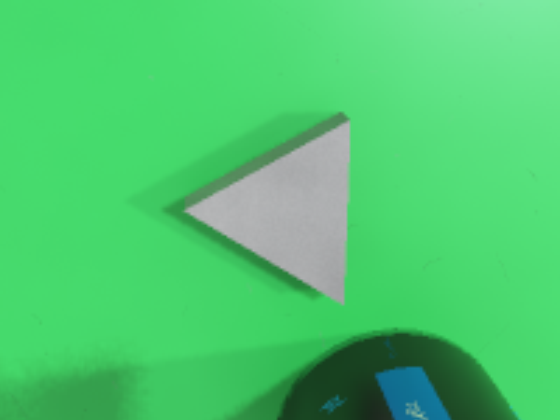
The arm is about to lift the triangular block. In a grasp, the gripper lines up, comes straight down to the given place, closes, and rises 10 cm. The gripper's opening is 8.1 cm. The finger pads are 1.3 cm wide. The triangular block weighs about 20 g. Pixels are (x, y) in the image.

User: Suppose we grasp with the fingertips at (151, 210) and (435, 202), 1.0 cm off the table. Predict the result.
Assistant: It's held firmly, and lifts cleanly.
